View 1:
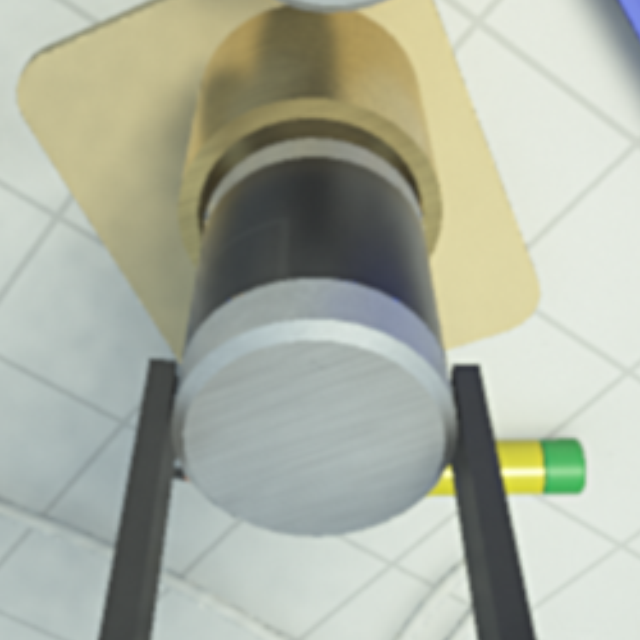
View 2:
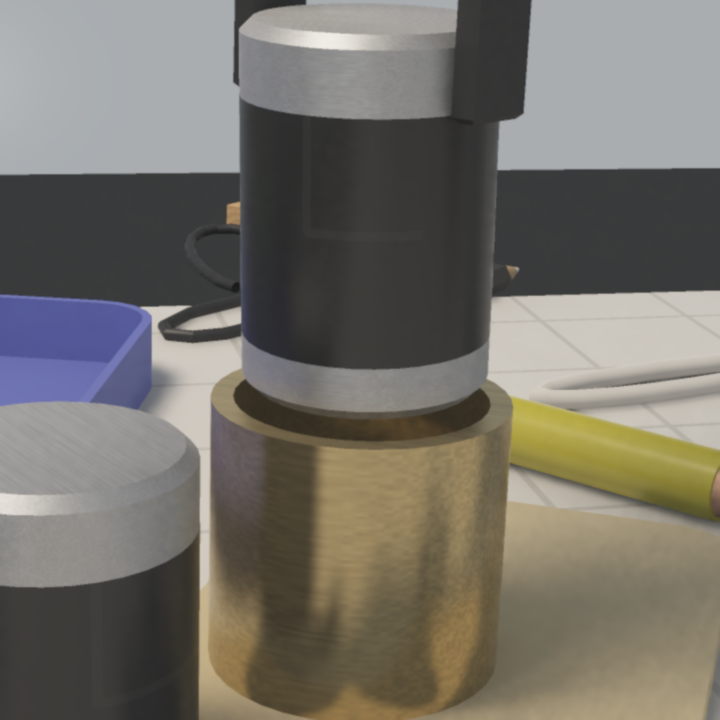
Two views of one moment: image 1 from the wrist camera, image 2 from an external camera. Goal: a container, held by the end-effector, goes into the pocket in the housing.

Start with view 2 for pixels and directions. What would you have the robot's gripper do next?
Shift the container 1.5 mm toward the camera. Then push it straight in.
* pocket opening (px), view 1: [309, 219]
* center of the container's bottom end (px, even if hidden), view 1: [312, 232]
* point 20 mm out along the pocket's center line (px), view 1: [310, 277]
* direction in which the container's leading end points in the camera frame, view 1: [0.04, -0.55, 0.84]
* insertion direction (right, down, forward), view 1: [0.04, -0.58, 0.82]
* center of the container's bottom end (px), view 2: [364, 379]
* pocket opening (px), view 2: [362, 397]
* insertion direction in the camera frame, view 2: [-0.04, 0.95, 0.30]
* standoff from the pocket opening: 2.8 mm
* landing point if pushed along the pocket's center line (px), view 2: [364, 394]
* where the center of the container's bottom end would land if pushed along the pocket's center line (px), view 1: [312, 225]
